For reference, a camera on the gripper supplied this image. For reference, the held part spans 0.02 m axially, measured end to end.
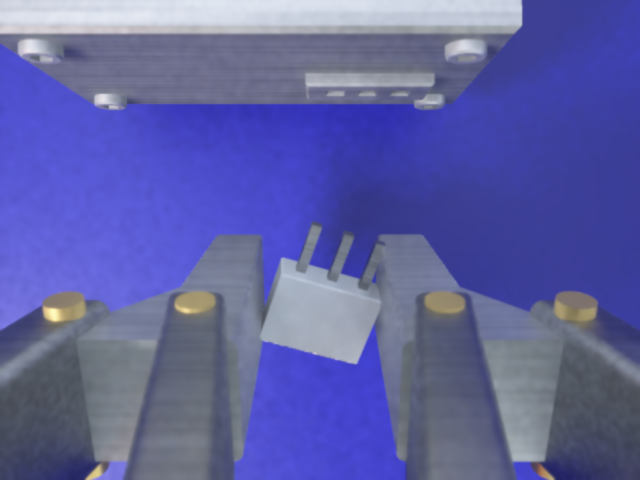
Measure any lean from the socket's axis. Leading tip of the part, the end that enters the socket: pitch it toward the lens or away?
Away

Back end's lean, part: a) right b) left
b

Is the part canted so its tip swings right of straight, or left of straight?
Right

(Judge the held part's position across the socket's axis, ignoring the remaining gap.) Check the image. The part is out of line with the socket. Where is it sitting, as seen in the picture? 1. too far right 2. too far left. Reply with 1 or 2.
2

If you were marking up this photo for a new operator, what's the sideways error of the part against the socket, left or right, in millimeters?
Left, 2.9 mm

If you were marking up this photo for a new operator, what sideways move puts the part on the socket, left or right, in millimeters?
Right, 2.9 mm

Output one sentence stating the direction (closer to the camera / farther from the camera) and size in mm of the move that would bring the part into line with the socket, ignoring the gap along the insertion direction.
Move it 3.8 mm farther from the camera.
